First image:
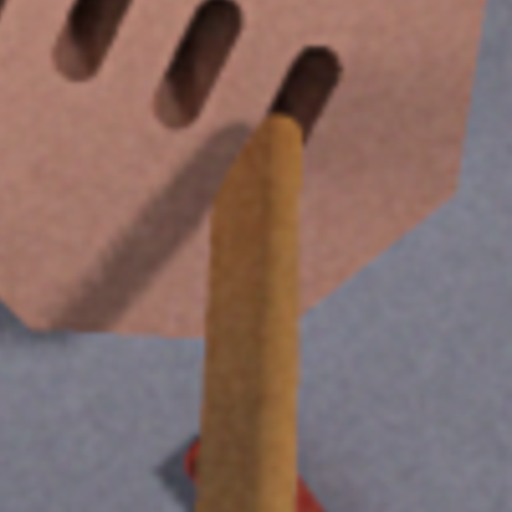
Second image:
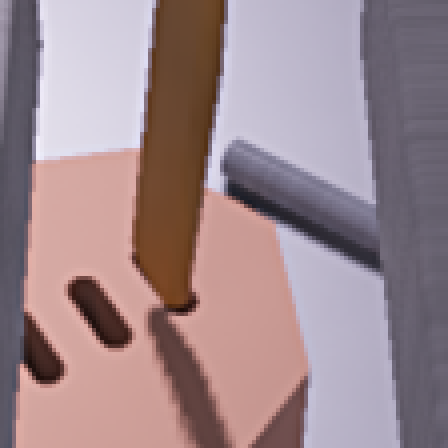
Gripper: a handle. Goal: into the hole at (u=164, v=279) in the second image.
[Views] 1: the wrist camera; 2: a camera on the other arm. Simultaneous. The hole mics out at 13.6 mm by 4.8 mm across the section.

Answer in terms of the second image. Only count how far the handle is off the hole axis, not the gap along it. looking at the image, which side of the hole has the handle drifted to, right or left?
left
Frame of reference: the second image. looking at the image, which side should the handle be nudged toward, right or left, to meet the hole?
right
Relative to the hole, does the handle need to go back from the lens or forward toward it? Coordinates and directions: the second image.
Back from the lens, 3.9 mm.
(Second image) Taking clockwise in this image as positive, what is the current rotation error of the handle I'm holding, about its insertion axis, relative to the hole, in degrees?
+4°
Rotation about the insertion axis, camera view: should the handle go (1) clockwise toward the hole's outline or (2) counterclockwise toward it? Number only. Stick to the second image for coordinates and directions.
2
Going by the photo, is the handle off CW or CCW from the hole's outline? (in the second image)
It's off 4° CW.
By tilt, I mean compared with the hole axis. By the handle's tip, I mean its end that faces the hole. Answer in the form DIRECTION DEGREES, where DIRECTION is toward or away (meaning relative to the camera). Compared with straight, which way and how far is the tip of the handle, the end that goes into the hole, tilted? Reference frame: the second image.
away 6
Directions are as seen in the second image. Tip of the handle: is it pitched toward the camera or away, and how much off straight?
Away, 6°
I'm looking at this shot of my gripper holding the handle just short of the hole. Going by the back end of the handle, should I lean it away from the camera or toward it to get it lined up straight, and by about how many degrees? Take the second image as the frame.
Away from the camera, 6°
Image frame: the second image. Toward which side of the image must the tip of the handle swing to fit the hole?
Right
